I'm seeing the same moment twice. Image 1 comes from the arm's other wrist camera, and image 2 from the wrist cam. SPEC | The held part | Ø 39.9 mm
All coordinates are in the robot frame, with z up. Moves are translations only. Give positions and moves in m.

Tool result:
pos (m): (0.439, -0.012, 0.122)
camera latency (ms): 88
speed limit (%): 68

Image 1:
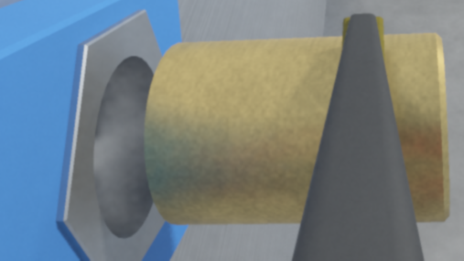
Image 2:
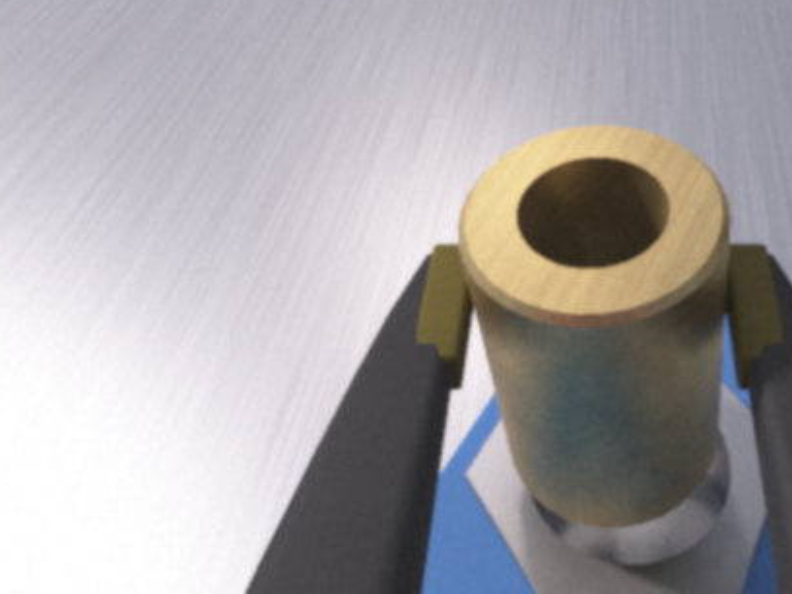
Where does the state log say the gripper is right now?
(0.439, -0.012, 0.122)
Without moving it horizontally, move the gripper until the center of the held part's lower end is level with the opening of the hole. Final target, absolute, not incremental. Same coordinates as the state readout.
(0.439, -0.012, 0.110)
